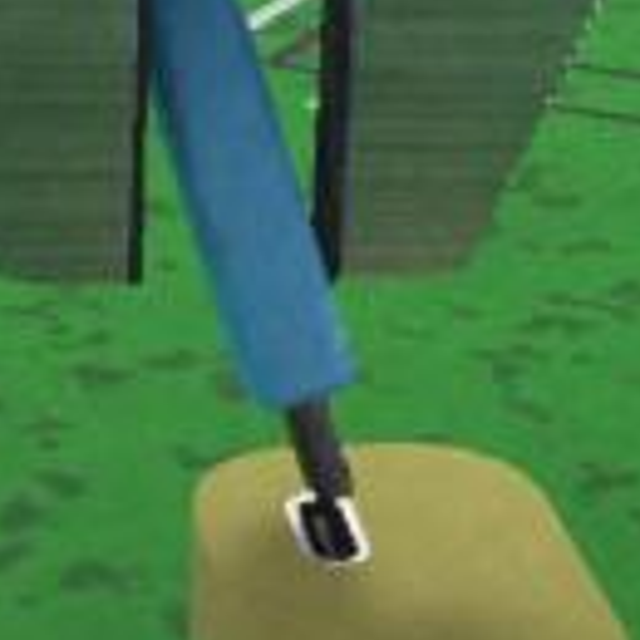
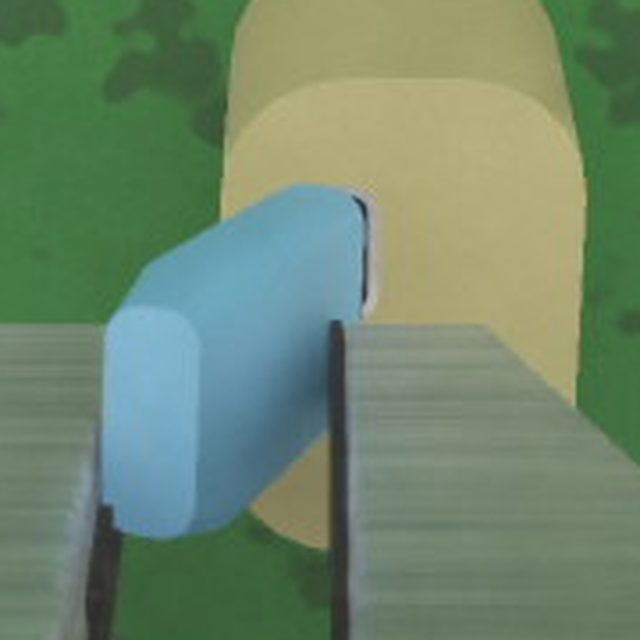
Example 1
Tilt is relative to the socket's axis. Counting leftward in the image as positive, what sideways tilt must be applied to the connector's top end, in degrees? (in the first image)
-20°

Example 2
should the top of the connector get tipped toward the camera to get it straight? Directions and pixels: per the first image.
yes

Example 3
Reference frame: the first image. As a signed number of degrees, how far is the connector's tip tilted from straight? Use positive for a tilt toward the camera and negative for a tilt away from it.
+13°

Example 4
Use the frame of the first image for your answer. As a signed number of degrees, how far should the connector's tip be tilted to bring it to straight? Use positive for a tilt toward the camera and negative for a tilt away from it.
-13°
